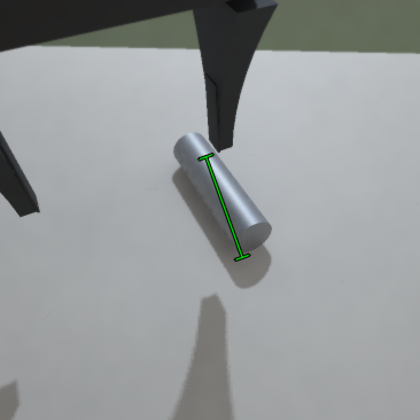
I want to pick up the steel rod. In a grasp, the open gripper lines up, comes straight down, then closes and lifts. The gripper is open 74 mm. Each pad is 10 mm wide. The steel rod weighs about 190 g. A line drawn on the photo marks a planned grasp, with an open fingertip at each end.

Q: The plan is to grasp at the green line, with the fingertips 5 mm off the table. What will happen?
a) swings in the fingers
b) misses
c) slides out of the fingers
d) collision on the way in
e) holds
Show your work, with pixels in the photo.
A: Open fingertips: (205, 156) and (242, 257)
Way in: a finger hits the steel rod at (196, 137).
Answer: d
